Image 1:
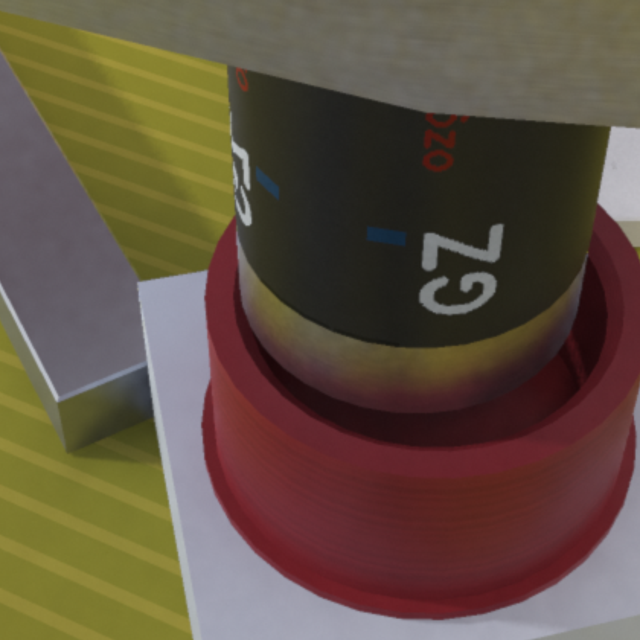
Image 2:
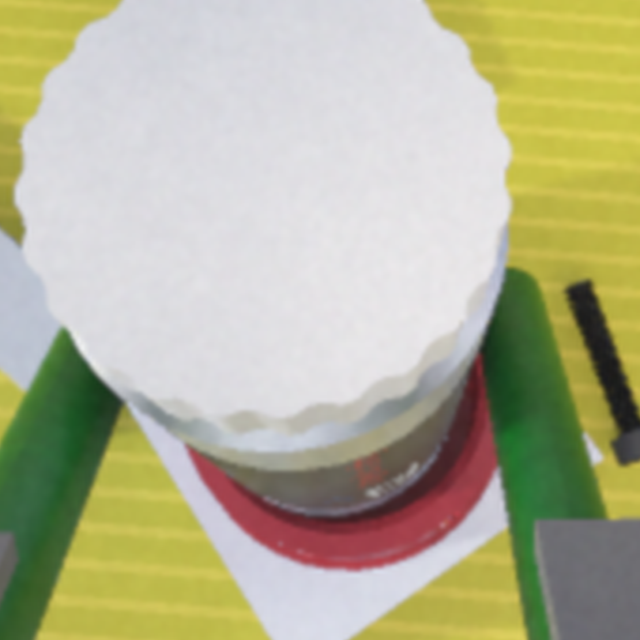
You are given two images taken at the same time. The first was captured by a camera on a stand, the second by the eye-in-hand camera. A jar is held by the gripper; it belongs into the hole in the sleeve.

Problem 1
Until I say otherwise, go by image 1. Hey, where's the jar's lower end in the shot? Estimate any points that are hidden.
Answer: (408,284)

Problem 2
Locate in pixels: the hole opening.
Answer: (428,288)

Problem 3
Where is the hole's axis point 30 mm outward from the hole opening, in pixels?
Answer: (440,129)

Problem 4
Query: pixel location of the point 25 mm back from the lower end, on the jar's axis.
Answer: (416,154)

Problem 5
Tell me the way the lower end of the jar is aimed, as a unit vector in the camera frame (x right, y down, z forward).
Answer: [-0.02, 0.74, 0.68]

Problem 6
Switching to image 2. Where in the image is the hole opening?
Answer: (344,383)

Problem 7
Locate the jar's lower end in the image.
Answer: (329,385)

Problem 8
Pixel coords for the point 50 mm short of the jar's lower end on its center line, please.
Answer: (311,325)

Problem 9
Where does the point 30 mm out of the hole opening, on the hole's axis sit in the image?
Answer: (337,350)

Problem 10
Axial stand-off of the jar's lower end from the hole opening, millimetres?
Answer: 0.1 mm

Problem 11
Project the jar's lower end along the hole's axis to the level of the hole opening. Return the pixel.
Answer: (329,386)

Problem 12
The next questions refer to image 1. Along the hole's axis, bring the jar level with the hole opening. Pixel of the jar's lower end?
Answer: (408,285)

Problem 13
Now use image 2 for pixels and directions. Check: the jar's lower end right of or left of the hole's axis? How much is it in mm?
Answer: Left, 2.8 mm

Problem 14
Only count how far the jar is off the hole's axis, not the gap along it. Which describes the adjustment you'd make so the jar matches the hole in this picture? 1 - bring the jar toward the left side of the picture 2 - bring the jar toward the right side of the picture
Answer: 2

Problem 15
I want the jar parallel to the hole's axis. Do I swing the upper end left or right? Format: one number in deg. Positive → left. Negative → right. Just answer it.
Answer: 0.0
